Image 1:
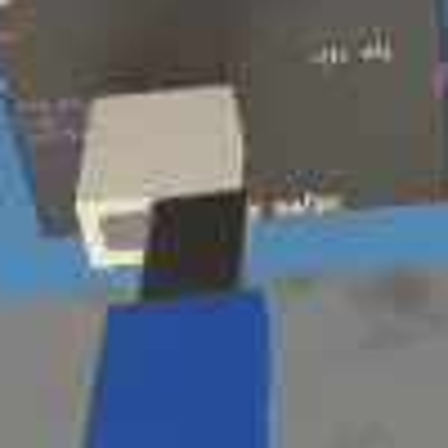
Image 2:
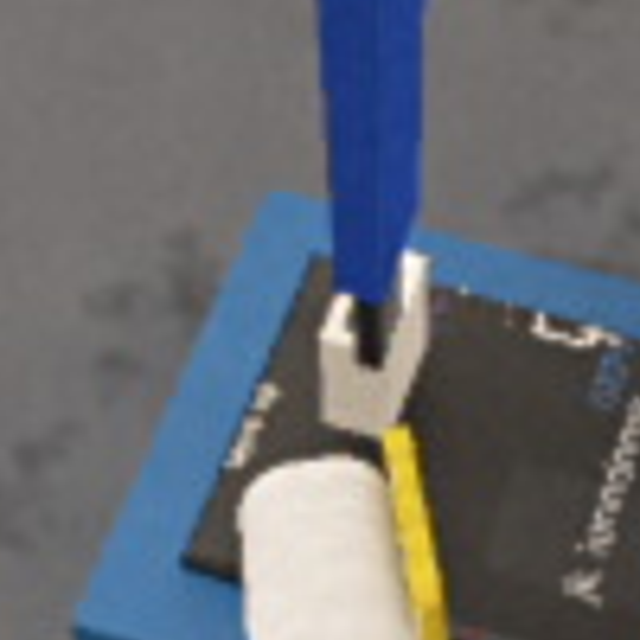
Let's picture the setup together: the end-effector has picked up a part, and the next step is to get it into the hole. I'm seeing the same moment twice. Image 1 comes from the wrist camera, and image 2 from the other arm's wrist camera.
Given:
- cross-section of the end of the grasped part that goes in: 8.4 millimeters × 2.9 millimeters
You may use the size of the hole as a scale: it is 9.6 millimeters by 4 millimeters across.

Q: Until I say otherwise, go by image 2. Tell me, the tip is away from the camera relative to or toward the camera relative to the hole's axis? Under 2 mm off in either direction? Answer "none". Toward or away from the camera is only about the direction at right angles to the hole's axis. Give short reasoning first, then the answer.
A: Image 2: tip at (379, 335), hole at (373, 297)
Image 1: tip at (201, 207), hole at (156, 229)
Let g be the gap along the axis, d the offset away from image 2's camera, and s the offset to the right in image 2
s ≈ 0.5 mm
In image 2 it looks -3.7 mm out along the axis: 0.58 g + 0.81 d = -3.7
In image 1 it looks 3.4 mm across the axis (right is positive): -0.81 d - 0.59 s = 3.4
Solving: g = 0.0 mm, d = -4.6 mm
Answer: toward
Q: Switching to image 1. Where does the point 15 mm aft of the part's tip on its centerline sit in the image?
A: (189, 326)
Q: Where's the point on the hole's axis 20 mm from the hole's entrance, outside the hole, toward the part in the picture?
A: (135, 392)
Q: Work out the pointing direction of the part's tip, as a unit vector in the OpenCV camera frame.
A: [0.00, -0.72, 0.69]
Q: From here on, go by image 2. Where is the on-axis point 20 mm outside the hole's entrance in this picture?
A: (370, 168)
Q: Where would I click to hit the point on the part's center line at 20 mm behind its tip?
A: (376, 207)
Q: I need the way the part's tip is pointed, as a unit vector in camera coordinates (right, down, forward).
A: [0.02, 0.52, 0.85]
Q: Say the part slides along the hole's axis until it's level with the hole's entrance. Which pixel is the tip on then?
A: (379, 336)
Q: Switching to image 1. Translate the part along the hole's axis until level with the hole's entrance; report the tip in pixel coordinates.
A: (201, 206)
